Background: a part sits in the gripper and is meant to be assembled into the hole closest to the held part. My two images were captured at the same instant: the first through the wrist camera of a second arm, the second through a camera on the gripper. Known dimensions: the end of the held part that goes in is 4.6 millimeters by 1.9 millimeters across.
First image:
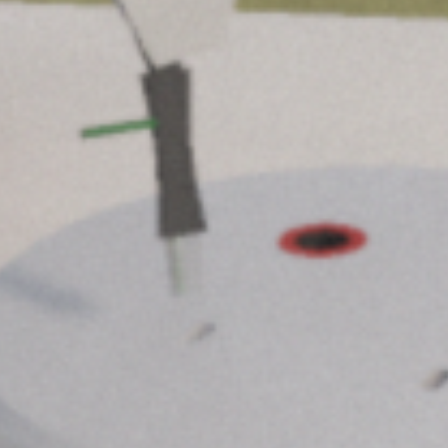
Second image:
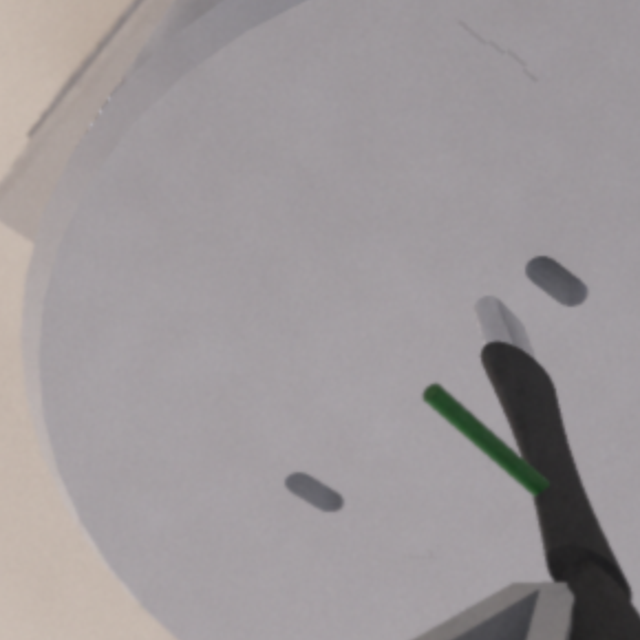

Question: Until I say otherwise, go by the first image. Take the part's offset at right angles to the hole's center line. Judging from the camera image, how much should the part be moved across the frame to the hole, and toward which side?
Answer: 1 mm toward the right
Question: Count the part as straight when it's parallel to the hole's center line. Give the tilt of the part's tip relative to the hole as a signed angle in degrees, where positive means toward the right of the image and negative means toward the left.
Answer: +2°
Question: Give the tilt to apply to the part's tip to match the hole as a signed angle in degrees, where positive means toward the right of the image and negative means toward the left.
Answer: -2°
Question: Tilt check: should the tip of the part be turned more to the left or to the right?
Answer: left
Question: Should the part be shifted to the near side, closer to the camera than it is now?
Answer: No
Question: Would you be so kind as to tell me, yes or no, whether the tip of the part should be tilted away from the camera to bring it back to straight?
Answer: Yes
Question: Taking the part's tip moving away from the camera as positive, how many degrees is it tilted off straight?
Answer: -16°
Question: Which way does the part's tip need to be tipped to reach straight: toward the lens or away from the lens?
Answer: Away from the lens, by 16°.
